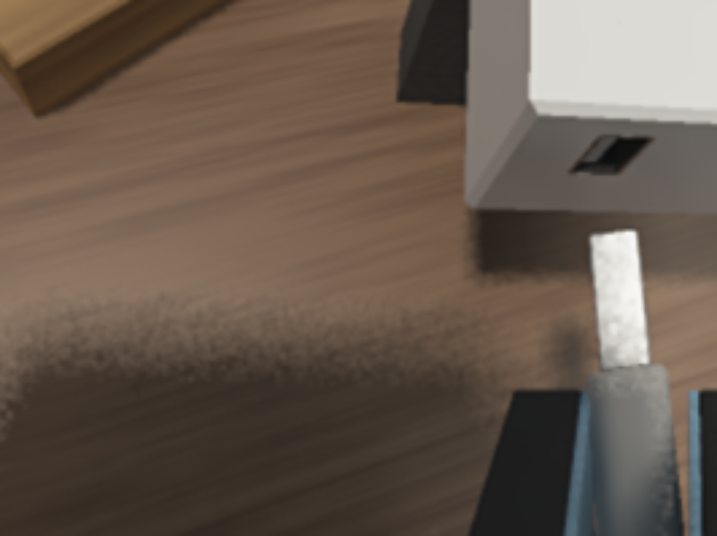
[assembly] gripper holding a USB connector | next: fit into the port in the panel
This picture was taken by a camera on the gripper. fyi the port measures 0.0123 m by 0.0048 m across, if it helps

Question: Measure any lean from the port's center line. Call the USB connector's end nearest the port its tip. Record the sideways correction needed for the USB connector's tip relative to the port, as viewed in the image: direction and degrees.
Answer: Right, 3.6°
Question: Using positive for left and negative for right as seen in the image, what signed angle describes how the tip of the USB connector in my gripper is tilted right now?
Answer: 3.6°
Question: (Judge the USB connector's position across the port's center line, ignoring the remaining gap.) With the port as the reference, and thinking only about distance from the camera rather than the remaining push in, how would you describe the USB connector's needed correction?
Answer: Closer to the camera
